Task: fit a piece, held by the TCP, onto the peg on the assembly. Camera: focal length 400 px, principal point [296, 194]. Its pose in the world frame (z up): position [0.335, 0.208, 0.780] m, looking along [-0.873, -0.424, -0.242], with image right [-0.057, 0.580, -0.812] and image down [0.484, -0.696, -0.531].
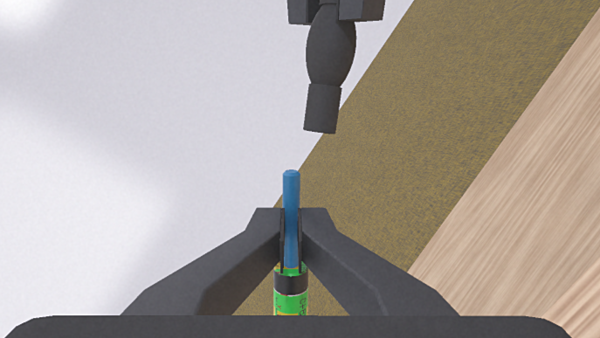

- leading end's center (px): [319, 132]
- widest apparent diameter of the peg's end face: 13 px
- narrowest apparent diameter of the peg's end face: 3 px
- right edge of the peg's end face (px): [297, 171]
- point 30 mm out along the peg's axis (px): [291, 75]
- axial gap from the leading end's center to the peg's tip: 12 mm
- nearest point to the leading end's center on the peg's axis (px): [291, 135]
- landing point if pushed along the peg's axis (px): [318, 165]

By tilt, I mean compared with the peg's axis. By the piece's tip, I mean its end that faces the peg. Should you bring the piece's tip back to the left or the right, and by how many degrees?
The right, 7°

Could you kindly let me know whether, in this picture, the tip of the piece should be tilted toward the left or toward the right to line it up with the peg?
The tip should be tilted toward the right.

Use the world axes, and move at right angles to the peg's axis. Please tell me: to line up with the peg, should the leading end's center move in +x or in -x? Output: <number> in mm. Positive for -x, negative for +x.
-8

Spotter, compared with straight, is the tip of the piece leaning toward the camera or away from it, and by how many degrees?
Toward the camera, 8°

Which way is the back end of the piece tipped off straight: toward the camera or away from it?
The back end is tipped away from the camera.

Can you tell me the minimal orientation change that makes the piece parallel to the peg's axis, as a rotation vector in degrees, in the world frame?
[6, 5, -6]

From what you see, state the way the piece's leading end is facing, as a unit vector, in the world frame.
[0.30, -0.83, -0.46]

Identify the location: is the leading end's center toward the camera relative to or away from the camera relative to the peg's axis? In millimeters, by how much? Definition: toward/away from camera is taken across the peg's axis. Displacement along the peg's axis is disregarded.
away, 7 mm

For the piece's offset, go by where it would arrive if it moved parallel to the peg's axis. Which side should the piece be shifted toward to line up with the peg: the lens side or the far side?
the lens side
